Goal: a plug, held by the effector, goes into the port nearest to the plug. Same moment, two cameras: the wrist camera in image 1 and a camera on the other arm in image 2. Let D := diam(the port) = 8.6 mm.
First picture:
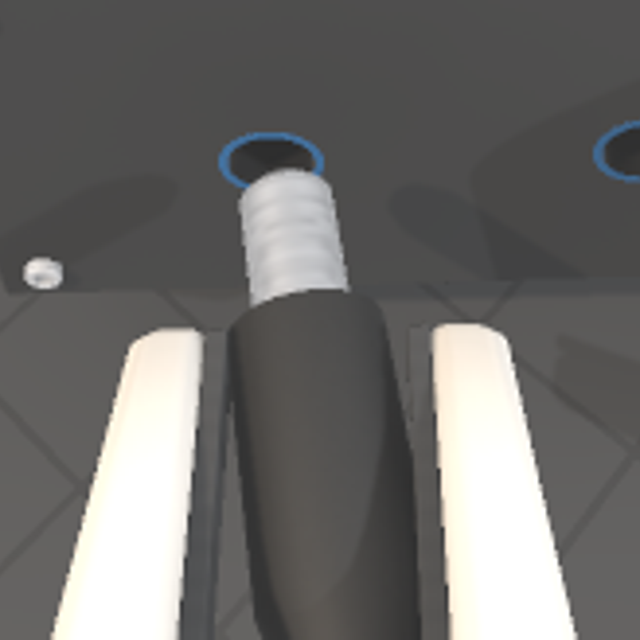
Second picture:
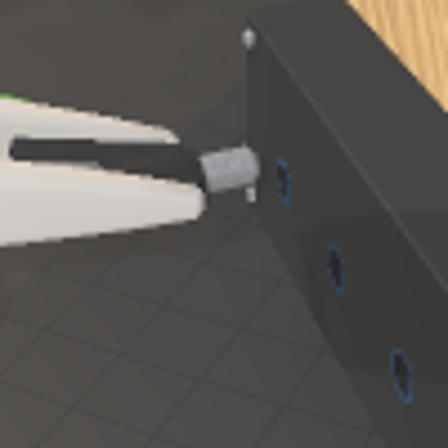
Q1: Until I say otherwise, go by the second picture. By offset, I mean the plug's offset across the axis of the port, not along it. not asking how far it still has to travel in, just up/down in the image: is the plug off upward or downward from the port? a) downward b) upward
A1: b
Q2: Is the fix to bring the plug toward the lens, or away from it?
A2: Away from the lens, 5.6 mm.
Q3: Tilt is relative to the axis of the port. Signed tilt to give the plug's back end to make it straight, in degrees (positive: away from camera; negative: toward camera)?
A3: +7°
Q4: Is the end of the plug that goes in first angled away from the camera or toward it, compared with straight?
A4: away
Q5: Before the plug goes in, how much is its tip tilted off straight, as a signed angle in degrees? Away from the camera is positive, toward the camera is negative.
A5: +7°
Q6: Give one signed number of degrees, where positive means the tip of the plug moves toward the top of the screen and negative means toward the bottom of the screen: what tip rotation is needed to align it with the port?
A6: -4
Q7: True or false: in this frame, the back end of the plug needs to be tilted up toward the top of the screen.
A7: True
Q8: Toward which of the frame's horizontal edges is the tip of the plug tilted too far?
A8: Toward the top edge
